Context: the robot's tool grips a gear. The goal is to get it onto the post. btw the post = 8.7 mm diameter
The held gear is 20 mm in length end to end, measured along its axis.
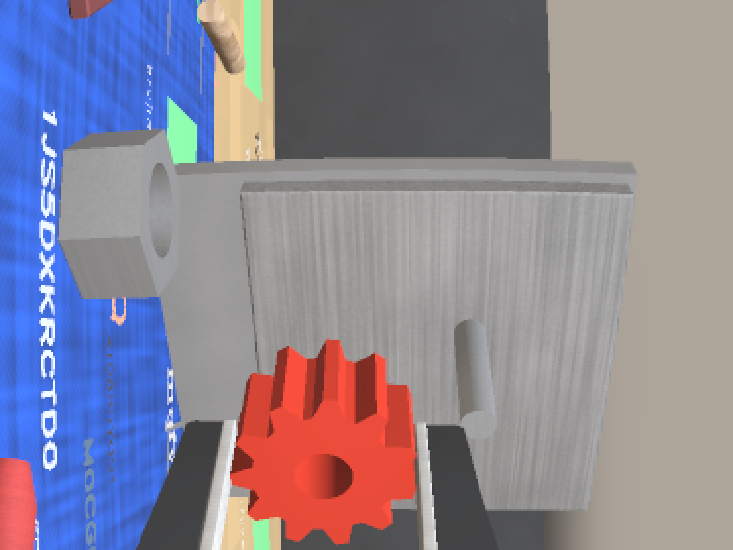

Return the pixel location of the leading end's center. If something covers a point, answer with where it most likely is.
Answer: [326, 413]

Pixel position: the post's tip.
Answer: [478, 425]

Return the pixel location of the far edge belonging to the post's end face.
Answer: [477, 439]

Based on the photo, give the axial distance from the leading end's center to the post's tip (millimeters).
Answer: 29.2

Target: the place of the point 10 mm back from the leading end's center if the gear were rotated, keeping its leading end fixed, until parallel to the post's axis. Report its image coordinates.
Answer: [322, 445]

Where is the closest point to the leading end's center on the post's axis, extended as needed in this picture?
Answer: [485, 510]

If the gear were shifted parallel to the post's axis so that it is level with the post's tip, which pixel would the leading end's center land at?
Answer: [335, 332]

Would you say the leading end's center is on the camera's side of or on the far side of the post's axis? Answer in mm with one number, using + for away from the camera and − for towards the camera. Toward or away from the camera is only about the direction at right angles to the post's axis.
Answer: -26.0

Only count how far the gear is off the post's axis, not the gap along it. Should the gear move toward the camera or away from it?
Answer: away

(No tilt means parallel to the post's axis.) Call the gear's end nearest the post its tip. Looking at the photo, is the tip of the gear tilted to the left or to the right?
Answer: To the left.

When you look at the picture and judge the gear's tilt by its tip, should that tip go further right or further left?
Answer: The tip should go further right.
